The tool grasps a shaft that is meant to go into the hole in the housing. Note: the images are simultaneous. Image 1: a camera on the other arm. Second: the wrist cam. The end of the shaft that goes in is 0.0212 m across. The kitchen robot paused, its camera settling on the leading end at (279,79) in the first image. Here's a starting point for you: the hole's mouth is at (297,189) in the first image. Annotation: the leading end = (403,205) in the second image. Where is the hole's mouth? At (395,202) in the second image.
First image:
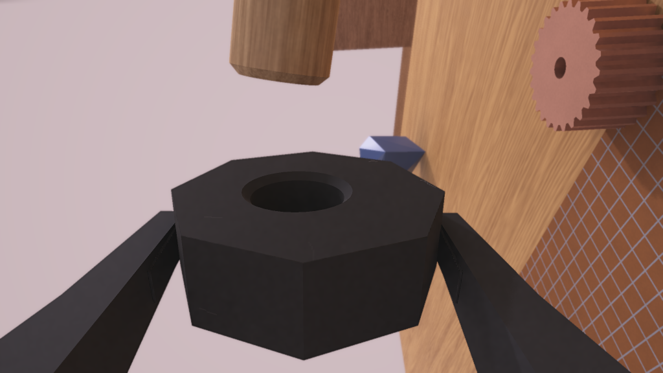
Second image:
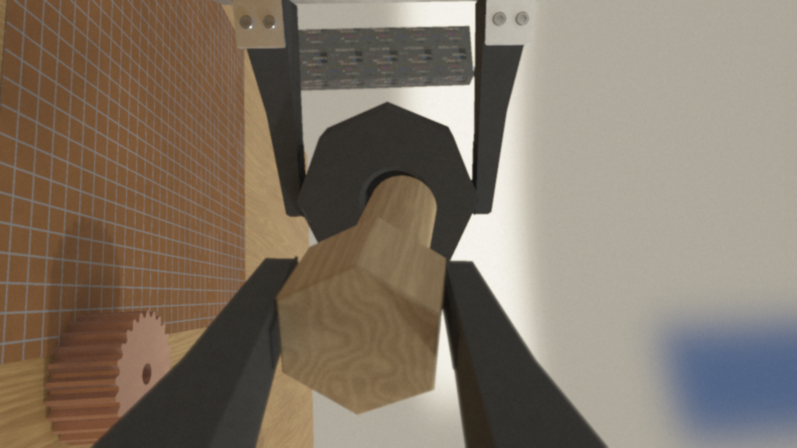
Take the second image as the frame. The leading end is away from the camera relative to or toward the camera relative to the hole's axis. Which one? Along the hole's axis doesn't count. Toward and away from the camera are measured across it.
Toward

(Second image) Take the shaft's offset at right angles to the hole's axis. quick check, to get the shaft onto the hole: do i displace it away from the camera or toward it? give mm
away from the camera, 8 mm
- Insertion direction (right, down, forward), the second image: [0.00, -0.33, 0.94]
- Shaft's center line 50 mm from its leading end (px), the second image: (376,285)

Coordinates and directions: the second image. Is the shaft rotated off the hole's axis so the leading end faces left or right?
Right

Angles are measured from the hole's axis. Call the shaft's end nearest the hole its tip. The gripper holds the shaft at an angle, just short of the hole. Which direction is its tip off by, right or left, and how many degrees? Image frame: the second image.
Right, 7 degrees
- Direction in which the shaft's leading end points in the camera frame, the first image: [-0.15, 0.95, 0.27]
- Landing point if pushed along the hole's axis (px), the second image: (403,181)
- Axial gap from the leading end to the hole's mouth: 29 mm
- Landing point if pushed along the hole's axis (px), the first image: (282,201)
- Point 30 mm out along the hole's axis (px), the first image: (295,68)
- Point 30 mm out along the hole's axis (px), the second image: (394,230)

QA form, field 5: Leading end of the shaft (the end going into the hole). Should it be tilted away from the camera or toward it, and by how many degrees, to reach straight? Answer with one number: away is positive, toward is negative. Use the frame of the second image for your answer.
5°
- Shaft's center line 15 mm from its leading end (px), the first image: (287,4)

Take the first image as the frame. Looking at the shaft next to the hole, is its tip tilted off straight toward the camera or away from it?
Its tip is tilted off toward the camera.

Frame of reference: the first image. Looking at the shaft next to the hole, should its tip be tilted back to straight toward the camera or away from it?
Its tip should be tilted back away from the camera.
